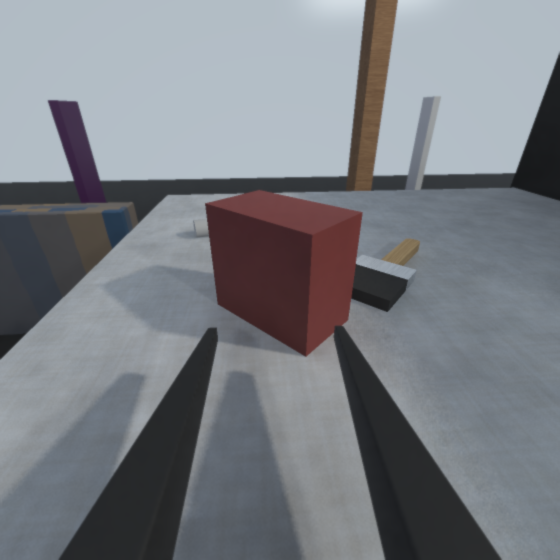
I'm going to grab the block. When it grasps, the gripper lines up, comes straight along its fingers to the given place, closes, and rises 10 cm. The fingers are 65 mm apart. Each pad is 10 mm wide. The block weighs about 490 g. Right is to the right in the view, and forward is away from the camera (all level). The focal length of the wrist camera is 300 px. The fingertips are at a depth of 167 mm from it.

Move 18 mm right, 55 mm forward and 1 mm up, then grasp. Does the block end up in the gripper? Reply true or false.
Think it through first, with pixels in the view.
Open fingertips: (257, 282) and (347, 281)
Their height above the table: 47 mm
Way in: clear.
The fingers overlap it by 25 mm from their tips.
They meet a corner or a slope.
That's too steep for friction to hold.
Answer: false

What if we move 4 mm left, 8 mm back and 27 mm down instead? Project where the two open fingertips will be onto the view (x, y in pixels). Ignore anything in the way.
(212, 378) and (324, 376)

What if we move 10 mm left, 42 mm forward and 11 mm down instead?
(215, 306) and (309, 305)
